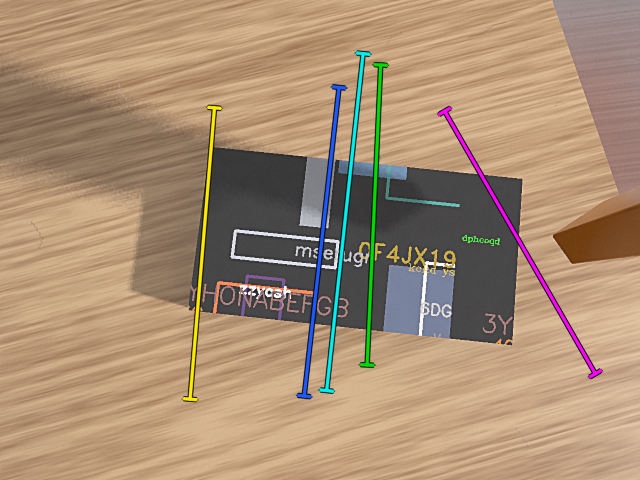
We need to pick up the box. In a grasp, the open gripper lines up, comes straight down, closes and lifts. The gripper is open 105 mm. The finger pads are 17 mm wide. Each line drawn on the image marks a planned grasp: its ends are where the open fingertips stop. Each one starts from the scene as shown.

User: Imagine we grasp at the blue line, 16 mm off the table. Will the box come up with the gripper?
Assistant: Yes.

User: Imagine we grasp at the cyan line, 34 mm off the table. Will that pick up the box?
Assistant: No.

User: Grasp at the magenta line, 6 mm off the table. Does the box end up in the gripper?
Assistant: No
